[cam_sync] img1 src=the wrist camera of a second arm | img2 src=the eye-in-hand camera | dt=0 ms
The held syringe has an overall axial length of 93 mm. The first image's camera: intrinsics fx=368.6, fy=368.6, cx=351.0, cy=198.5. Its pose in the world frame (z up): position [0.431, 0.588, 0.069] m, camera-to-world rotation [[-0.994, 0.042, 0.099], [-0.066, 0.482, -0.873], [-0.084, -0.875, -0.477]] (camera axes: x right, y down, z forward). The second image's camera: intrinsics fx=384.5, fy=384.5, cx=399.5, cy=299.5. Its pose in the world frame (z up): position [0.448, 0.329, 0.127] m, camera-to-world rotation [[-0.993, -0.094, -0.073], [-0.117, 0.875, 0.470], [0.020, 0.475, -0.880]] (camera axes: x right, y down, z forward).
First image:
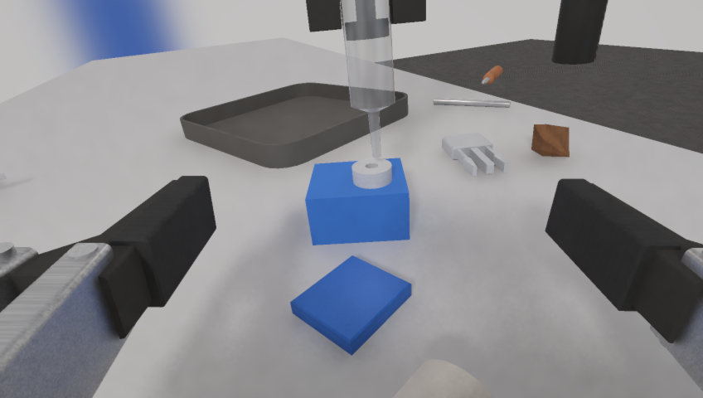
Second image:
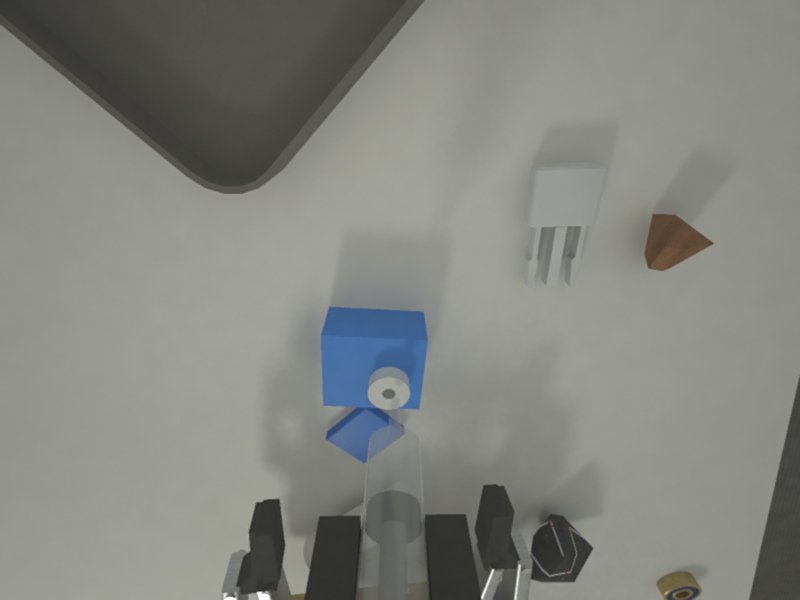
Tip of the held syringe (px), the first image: [376, 156]
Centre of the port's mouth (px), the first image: [371, 165]
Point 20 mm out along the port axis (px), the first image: [368, 121]
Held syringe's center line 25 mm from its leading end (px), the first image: [372, 97]
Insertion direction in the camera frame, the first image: [0.08, 0.87, 0.48]
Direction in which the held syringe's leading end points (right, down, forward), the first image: [0.10, 0.89, 0.44]
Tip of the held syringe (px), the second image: [395, 401]
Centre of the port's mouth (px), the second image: [388, 394]
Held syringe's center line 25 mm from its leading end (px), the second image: [394, 449]
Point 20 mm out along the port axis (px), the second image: [388, 431]
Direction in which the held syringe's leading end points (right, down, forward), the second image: [0.00, -0.44, 0.90]
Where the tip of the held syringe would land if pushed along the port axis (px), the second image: [394, 394]
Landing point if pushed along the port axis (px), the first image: [377, 165]

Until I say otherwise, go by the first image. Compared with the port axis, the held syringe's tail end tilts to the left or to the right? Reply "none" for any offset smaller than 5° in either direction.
none

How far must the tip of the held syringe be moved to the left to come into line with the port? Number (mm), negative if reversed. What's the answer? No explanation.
3

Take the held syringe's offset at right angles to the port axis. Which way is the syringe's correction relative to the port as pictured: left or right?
Left

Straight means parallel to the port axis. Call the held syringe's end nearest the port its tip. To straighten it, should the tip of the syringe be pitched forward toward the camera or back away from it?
The tip should be pitched back away from the camera.

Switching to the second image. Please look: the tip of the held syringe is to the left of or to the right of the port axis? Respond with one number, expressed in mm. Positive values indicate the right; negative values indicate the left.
3
